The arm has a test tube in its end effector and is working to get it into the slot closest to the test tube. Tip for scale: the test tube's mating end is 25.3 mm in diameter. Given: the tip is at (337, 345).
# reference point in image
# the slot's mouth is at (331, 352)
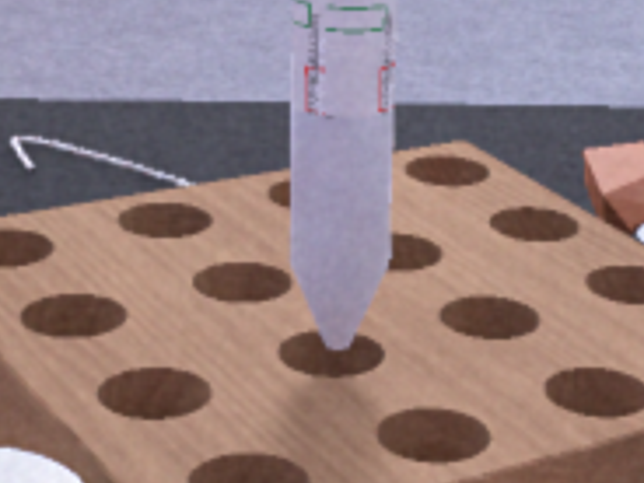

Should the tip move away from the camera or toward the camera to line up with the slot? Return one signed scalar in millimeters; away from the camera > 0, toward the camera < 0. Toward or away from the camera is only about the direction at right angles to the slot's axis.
5.1
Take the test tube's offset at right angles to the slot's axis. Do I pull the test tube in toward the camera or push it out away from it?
Push it out away from the camera, 5.1 mm.
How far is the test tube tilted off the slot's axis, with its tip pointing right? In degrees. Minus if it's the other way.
1
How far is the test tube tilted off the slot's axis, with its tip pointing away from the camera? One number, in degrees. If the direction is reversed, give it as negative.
-4
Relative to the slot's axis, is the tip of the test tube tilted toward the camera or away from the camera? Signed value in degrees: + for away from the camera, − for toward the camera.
-4
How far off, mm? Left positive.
-1.6 mm
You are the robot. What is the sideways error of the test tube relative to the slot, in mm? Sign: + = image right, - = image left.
+1.6 mm
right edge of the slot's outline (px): (385, 354)
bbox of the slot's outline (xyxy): [277, 329, 384, 377]
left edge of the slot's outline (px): (277, 351)
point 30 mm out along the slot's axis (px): (334, 247)
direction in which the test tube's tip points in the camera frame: [-0.05, 0.93, 0.37]
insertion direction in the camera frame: [-0.07, 0.89, 0.44]
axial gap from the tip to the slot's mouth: 4.8 mm
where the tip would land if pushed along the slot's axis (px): (337, 361)
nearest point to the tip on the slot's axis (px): (331, 336)
